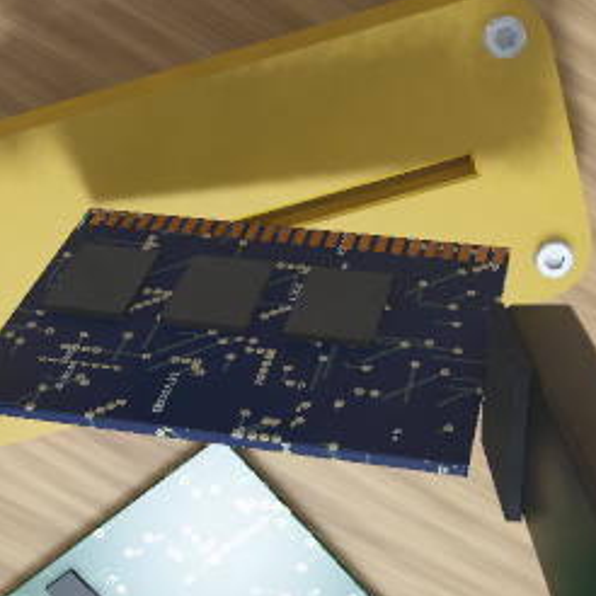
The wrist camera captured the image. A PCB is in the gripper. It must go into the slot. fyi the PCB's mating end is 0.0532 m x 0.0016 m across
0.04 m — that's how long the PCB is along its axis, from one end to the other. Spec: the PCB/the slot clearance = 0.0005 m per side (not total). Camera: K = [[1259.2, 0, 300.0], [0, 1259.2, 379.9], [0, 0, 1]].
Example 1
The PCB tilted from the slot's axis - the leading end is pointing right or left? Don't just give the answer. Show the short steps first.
Leading end at [293, 231]
30 mm back along its center line: [226, 376]
If it were straight, that would be at [291, 314]
The difference has a component of 63.2 px left
At about 9.7 px/mm, that's 63.2 / 9.7 = 6.5 mm
Its rear end leans asin(6.5 / 30) = 13° that way, so its leading end points right
Final answer: right

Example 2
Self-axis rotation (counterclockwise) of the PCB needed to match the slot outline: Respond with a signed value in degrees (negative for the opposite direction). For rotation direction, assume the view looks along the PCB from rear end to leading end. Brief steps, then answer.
Across its leading end, its midline runs from [95, 212] to [504, 252]
Matched to the slot, that would run from [110, 262] to [500, 197]
So it's rolled about 16° clockwise
Final answer: 16

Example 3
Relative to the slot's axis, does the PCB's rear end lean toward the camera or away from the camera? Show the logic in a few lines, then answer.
Leading end at [293, 231]
30 mm back along its center line: [226, 376]
If it were straight, that would be at [291, 314]
The difference has a component of 71.5 px away from the camera
At about 9.03 px/mm, that's 71.5 / 9.03 = 7.9 mm
Its rear end leans asin(7.9 / 30) = 15° that way, so its leading end points toward the camera
Final answer: away

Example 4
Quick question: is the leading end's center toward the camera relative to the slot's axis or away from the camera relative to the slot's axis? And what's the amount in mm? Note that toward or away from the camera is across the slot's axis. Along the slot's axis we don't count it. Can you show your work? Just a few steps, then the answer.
Leading end at [293, 231], slot at [271, 222]
Gap along the axis ≈ 8.3 mm
Pushed straight in, it lands at [293, 214]
Its miss has a component of 9.2 px toward the camera
Scale that way ≈ 7.5 px/mm
Offset = 9.2 / 7.5 = 1.2 mm
Final answer: toward, 1.2 mm
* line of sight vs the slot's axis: 16°
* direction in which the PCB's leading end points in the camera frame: [0.23, -0.60, 0.77]
